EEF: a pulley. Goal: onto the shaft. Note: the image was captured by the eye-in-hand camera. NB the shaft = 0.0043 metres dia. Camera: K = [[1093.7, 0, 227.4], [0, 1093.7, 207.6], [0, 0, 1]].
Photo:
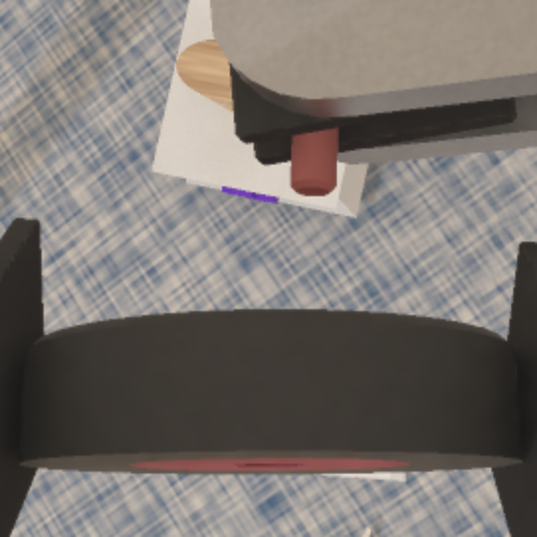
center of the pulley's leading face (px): (267, 351)
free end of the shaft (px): (312, 191)
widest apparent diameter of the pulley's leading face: 488 px
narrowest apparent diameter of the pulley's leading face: 73 px
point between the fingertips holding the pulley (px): (271, 346)
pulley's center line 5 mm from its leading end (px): (268, 407)
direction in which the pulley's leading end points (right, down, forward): [0.00, -0.96, 0.27]
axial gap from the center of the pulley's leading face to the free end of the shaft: 15.1 mm
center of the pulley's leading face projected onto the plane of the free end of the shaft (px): (275, 188)
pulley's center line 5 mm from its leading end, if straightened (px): (265, 407)
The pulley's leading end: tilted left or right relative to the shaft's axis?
left
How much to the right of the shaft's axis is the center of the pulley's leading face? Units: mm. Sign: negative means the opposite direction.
-3.5
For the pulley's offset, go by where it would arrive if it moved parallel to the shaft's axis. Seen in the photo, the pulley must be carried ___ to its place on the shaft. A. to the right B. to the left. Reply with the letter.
A
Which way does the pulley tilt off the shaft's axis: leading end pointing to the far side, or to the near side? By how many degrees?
far side, 1°
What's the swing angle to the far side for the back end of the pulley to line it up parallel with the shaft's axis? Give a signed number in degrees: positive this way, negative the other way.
1
